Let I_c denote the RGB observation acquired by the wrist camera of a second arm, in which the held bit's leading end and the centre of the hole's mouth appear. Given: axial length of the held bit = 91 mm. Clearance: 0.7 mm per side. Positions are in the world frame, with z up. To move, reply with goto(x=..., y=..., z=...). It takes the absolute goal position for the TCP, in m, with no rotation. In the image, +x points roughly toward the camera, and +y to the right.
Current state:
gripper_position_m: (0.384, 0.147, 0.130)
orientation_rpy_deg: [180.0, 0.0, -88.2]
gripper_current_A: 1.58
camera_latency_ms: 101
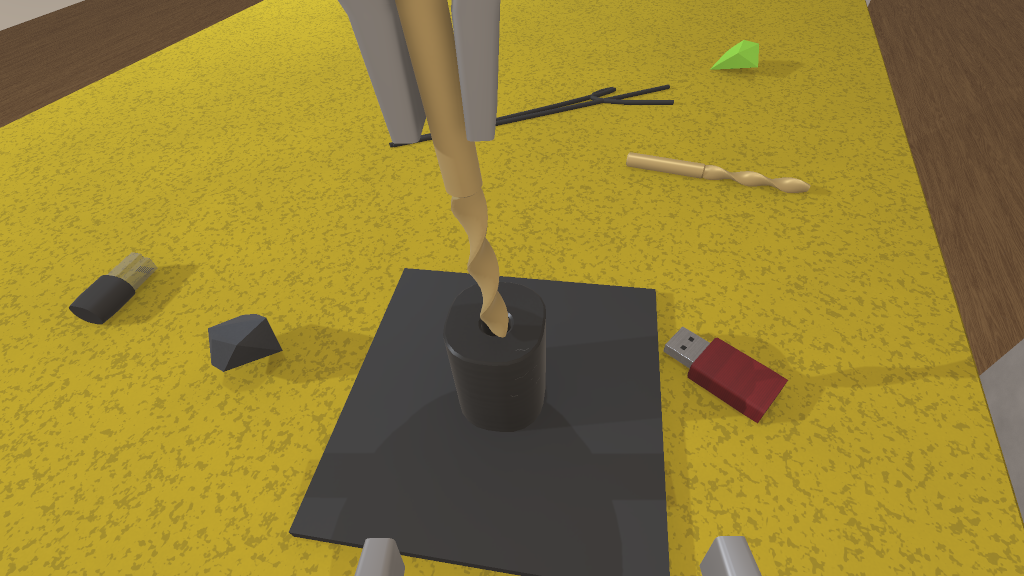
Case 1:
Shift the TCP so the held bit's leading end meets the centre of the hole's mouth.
goto(x=0.380, y=0.146, z=0.127)
